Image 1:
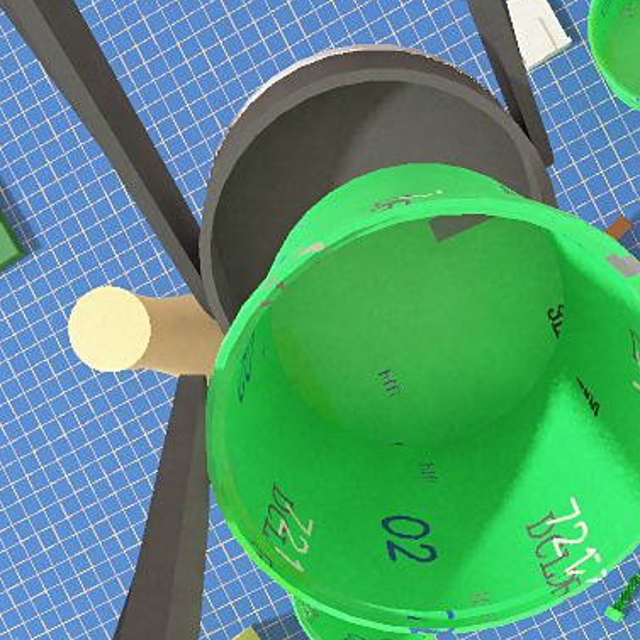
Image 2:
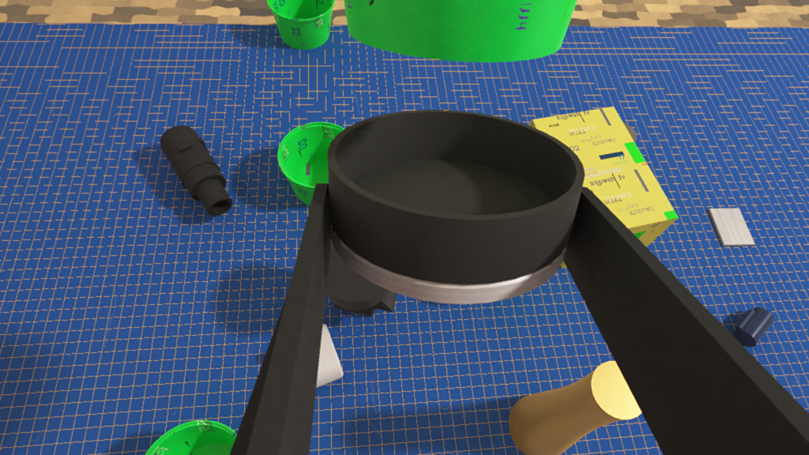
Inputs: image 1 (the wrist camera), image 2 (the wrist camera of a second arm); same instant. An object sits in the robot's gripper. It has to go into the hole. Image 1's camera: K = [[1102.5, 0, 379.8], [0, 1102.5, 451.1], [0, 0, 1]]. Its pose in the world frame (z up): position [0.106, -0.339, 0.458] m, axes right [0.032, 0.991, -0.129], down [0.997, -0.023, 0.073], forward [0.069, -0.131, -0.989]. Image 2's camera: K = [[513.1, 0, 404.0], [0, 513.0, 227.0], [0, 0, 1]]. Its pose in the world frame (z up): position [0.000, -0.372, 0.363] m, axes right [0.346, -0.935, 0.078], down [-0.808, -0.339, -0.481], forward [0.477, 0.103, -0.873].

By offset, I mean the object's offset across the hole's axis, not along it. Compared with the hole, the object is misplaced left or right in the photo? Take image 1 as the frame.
Right
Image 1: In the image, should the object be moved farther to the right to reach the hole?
No
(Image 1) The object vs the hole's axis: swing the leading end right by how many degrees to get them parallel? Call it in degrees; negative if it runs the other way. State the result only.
0
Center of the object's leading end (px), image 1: (417, 315)
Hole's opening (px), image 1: (382, 256)
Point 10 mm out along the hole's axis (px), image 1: (387, 276)
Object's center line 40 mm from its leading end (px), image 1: (452, 438)
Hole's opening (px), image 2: (454, 153)
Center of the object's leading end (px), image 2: (453, 33)
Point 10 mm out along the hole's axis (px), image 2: (458, 117)
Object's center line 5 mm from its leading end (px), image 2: (455, 10)
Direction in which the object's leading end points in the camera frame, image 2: [-0.05, 0.84, 0.54]
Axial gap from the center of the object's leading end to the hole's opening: 2.99 cm
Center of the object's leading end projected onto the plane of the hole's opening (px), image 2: (442, 152)
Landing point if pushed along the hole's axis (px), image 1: (398, 250)
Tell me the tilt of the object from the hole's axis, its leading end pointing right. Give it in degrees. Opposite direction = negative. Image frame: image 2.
0
